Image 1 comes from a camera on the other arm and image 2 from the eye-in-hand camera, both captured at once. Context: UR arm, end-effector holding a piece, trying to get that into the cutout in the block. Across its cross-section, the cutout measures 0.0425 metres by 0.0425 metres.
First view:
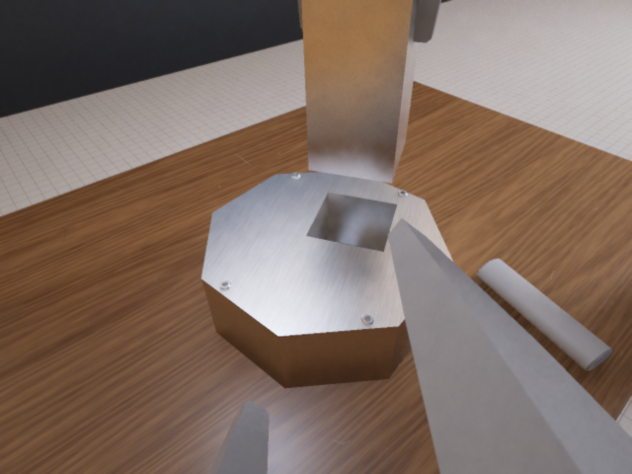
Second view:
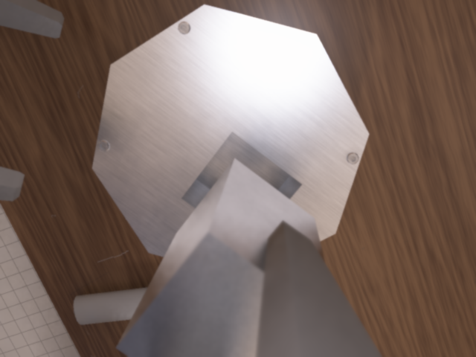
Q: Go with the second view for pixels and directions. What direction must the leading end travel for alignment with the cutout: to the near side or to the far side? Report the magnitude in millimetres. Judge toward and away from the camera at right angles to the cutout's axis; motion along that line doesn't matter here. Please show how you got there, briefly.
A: The second view: leading end at x=244, y=225, cutout at x=240, y=191
The first view: leading end at x=359, y=155, cutout at x=353, y=219
Let g be the gap along the axis, d the offset away from the second view's camera, and s the offset to the right in the second view
s ≈ 4.6 mm
In the second view it looks 13.5 mm out along the axis: 0.3 g + 0.95 d - 0.03 s = 13.5
In the first view it looks 33.2 mm out along the axis: 0.78 g + 0.16 d + 0.61 s = 33.2
Solving: g = 38.5 mm, d = 2.2 mm
=> 2.2 mm to the near side
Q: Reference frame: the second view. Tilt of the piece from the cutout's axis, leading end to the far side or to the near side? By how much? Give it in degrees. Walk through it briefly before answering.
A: If it were straight, the piece would be seen about 21° from end-on
It's seen about 20° from end-on
Its back end leans 21 - 20 = 1° to the near side, so its leading end points to the far side
=> 1° to the far side
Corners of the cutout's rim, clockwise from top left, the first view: x=328, y=192, x=397, y=204, x=383, y=251, x=305, y=236
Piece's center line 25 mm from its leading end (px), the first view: x=361, y=108
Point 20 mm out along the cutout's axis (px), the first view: x=355, y=190
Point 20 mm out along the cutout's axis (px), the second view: x=238, y=204
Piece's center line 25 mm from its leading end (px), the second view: x=240, y=249
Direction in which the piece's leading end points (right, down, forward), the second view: [0.07, -0.25, 0.96]
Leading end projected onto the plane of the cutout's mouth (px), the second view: x=249, y=197
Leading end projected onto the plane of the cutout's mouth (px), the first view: x=355, y=214
